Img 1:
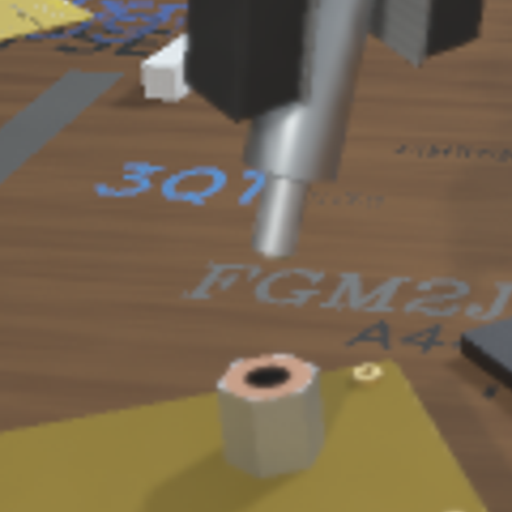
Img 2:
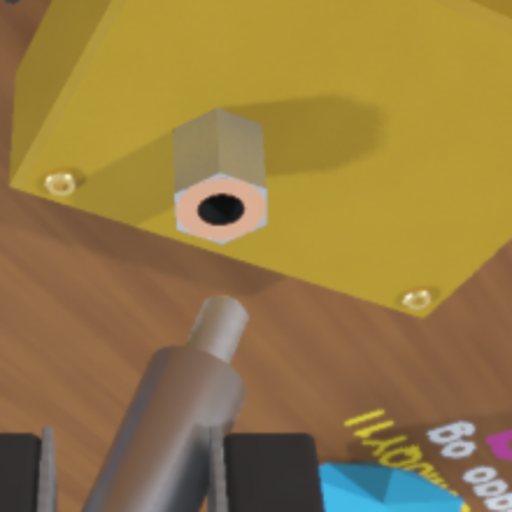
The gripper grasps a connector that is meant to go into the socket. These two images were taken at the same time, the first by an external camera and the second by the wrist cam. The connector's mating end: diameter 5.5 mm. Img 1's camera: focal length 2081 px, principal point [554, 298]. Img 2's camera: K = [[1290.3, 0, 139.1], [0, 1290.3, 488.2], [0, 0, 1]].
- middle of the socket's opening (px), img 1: [267, 377]
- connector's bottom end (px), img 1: [271, 256]
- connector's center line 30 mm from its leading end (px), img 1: [320, 15]
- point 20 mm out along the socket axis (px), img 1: [253, 233]
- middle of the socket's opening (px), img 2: [220, 209]
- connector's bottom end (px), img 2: [227, 306]
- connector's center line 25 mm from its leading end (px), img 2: [154, 480]
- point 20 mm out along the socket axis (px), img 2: [226, 338]
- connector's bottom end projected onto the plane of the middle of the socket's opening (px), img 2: [222, 191]
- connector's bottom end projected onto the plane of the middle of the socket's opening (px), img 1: [284, 385]
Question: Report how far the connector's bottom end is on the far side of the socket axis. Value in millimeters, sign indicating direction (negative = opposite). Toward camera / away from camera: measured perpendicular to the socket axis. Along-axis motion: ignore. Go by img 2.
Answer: -3.3
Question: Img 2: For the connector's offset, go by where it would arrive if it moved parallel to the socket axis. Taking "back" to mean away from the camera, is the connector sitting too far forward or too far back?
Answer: too far forward
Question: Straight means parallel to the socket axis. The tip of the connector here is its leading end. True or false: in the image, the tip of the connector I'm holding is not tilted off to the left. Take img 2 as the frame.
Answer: True
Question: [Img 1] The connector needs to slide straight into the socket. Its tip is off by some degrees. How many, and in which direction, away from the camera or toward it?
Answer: 12 degrees, toward the camera.
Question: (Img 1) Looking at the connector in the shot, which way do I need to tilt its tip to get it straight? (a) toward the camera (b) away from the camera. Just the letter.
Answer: b
